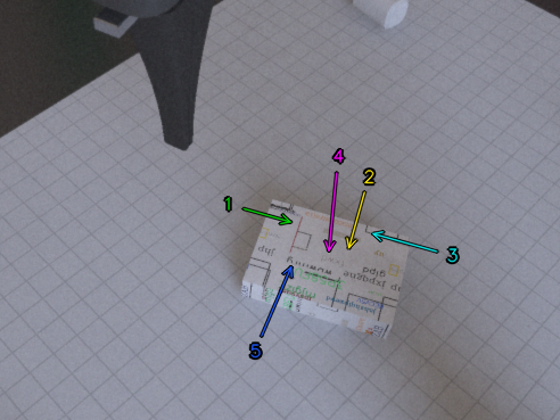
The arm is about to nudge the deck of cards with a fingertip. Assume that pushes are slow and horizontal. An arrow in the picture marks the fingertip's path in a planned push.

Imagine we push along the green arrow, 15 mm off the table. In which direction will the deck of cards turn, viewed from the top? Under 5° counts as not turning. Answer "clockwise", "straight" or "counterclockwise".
clockwise
